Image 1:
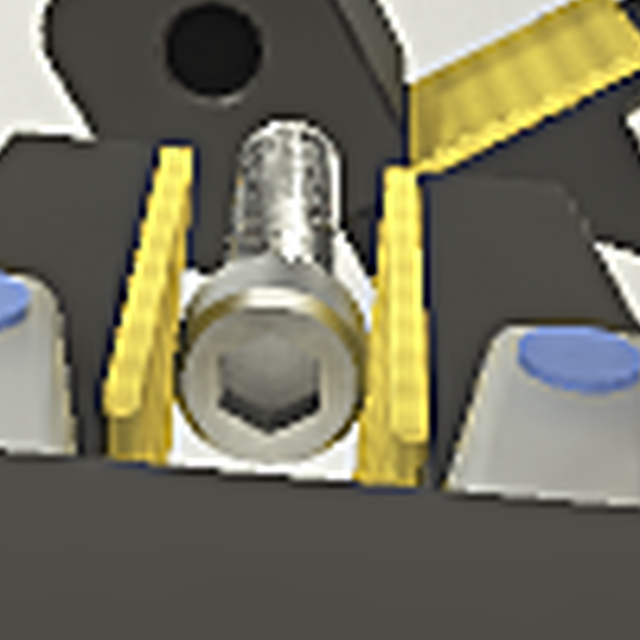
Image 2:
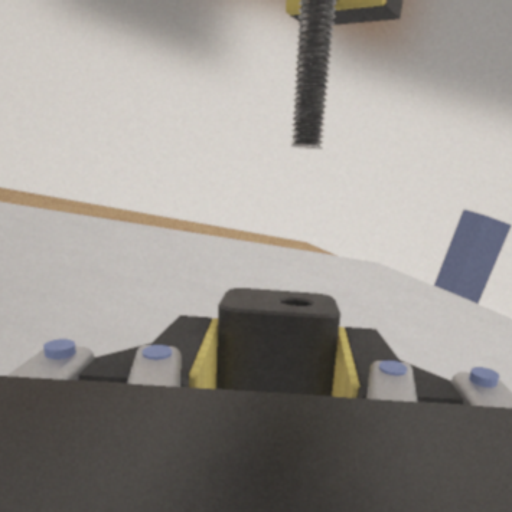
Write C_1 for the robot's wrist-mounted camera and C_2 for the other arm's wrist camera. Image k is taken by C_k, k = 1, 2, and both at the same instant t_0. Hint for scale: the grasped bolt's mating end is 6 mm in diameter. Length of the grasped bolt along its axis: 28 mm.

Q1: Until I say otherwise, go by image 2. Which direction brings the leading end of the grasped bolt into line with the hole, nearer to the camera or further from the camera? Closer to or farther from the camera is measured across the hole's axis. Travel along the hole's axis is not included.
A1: further
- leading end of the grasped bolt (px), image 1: (289, 169)
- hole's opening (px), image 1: (212, 54)
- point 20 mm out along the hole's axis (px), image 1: (192, 153)
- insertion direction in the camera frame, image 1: [-0.01, -0.45, 0.89]
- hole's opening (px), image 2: (296, 301)
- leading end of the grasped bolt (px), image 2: (306, 148)
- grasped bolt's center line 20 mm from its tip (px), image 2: (316, 17)
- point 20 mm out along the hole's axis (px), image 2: (304, 202)
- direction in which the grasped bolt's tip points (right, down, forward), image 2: [-0.08, 0.95, 0.31]
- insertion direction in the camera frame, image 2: [-0.08, 0.95, 0.31]
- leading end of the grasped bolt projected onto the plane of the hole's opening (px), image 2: (294, 309)
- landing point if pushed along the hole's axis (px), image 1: (303, 18)
